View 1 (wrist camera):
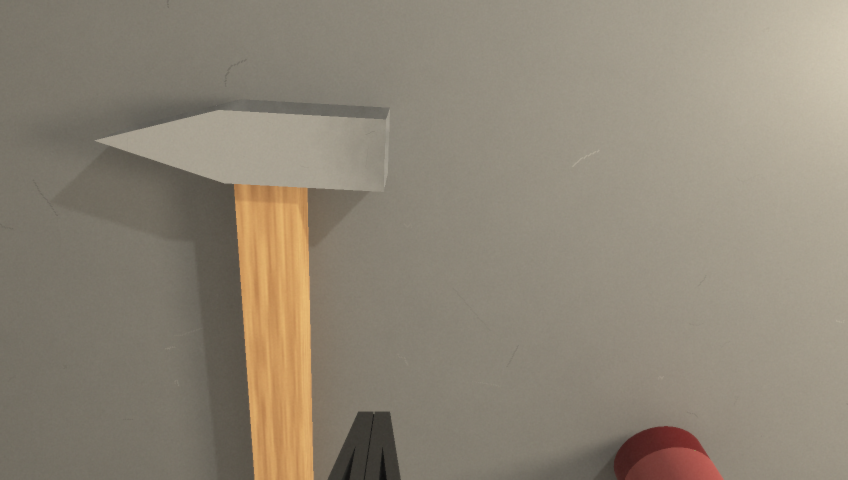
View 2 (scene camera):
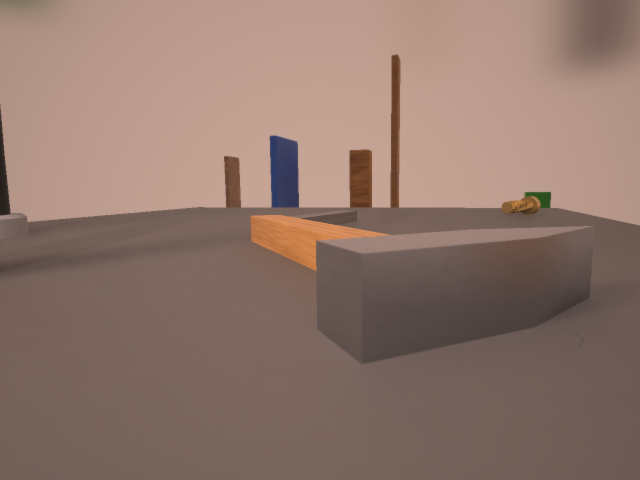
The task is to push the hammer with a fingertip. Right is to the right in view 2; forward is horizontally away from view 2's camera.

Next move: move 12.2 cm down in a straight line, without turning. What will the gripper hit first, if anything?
Nothing
